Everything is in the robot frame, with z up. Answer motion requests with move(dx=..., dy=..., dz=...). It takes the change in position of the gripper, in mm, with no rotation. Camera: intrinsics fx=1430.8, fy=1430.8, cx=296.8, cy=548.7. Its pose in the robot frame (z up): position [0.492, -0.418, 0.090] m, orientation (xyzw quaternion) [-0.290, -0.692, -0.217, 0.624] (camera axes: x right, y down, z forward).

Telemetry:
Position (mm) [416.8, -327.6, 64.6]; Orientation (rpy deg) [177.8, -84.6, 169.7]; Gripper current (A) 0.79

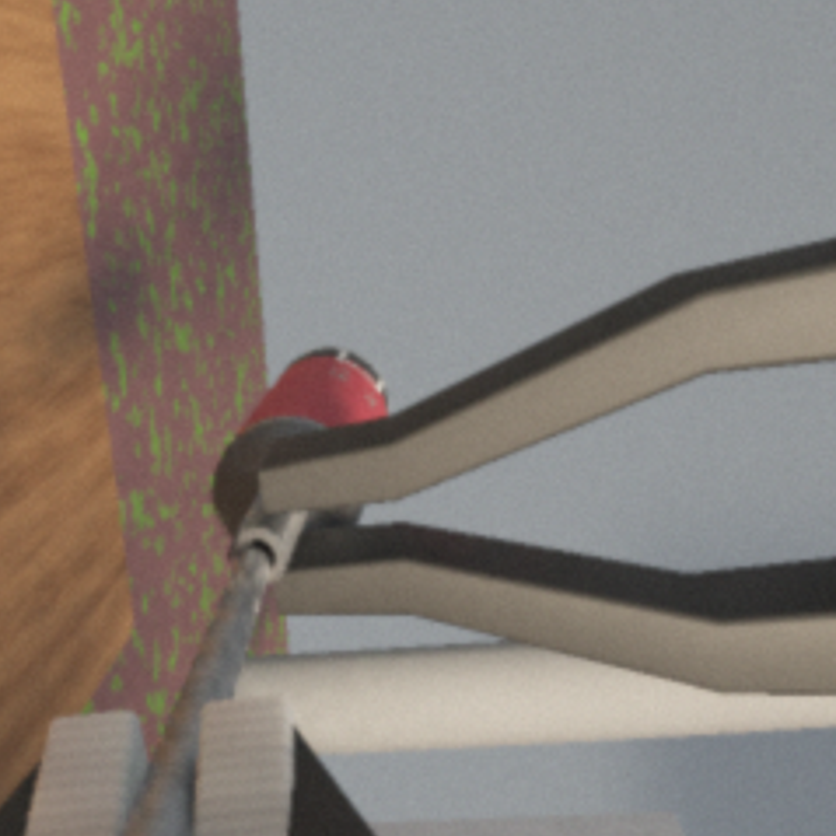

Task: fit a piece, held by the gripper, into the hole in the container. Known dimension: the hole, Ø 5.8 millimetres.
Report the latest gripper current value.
0.79 A
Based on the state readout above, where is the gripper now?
[416.8, -327.6, 64.6]
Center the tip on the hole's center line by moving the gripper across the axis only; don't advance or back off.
move(dx=-0.5, dy=-1.1, dz=0.6)
